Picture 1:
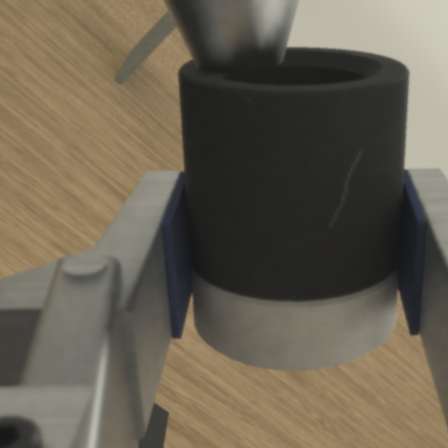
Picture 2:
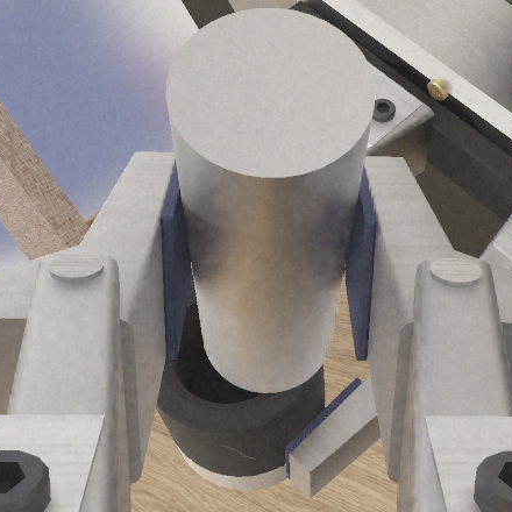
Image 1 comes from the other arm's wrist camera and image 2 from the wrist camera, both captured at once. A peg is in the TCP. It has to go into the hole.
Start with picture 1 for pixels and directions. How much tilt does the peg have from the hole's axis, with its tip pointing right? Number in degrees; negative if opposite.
+4
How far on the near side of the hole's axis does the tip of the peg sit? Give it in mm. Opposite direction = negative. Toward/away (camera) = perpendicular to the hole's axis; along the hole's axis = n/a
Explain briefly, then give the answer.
Picture 1: tip at (240, 63), hole at (294, 66)
Picture 2: tip at (267, 357), hole at (228, 340)
Let g be the gap along the axis, d the offset away from picture 1's camera, and s the offset to the right in picture 1
s ≈ -7.3 mm
In picture 1 it looks 0.4 mm out along the axis: 0.98 g + 0.19 d + 0.01 s = 0.4
In picture 2 it looks 5.4 mm across the axis (right is positive): -0.87 d - 0.5 s = 5.4
Solving: g = 0.9 mm, d = -2.0 mm
Answer: +2.0
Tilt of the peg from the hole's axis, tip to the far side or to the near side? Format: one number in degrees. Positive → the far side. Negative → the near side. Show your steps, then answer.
If it were straight, the peg would be seen about 79° from end-on
It's seen about 77° from end-on
Its rear end leans 79 - 77 = 2° to the near side, so its tip points to the far side
Answer: +2
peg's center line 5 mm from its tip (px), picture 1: (236, 25)
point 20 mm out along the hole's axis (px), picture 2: (213, 289)
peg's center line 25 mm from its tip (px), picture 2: (268, 296)
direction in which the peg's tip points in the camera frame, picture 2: [-0.06, 0.47, 0.88]
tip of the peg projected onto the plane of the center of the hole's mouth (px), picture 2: (267, 359)
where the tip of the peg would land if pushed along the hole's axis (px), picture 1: (240, 69)
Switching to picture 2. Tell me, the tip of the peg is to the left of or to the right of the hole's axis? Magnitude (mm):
5.6 mm right
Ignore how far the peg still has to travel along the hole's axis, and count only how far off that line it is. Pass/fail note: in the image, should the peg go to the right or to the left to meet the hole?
To the left
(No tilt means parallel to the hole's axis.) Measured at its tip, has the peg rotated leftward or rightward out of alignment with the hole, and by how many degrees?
Leftward, 4°
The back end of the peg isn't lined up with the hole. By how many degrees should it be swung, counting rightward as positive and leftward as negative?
-4°
